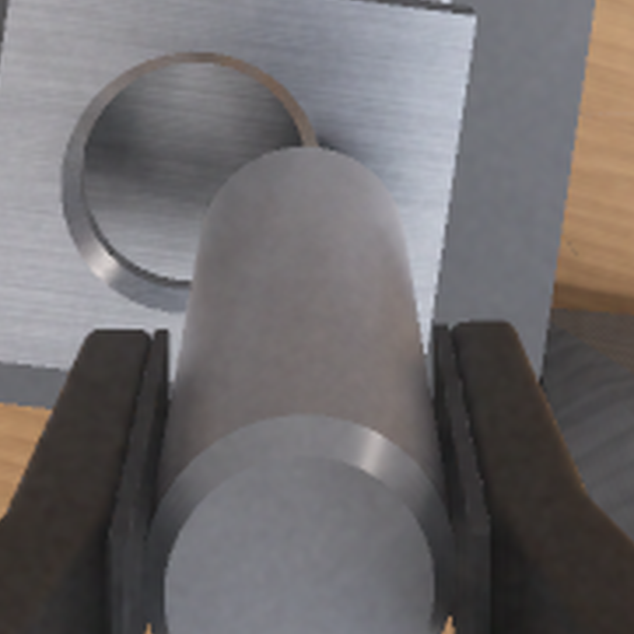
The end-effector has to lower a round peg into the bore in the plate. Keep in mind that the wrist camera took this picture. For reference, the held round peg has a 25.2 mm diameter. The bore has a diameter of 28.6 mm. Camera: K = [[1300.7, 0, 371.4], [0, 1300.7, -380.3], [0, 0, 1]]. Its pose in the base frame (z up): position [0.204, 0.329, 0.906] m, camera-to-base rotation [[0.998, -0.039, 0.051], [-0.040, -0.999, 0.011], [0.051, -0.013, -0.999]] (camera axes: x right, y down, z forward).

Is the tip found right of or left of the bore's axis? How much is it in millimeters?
Right, 14.3 mm

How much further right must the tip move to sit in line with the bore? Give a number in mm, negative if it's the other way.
-14.3

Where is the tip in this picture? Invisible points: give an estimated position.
[302, 242]

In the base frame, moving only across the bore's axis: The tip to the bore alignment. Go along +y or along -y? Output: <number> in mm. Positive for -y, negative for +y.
-6.9

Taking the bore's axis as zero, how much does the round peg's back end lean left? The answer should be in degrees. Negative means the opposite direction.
0

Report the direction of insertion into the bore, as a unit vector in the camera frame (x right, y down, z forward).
[-0.05, 0.01, 1.00]

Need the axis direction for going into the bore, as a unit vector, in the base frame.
[0.00, 0.00, -1.00]

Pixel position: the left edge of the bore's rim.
[77, 173]

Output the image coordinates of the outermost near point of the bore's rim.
[204, 68]

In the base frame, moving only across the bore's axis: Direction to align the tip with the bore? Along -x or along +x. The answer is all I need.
-x

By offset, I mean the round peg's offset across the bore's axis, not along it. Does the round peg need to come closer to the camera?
Yes.

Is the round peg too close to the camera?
No.

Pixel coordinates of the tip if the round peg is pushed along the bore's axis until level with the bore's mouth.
[302, 231]

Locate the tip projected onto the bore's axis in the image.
[190, 193]

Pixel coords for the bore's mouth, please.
[192, 182]
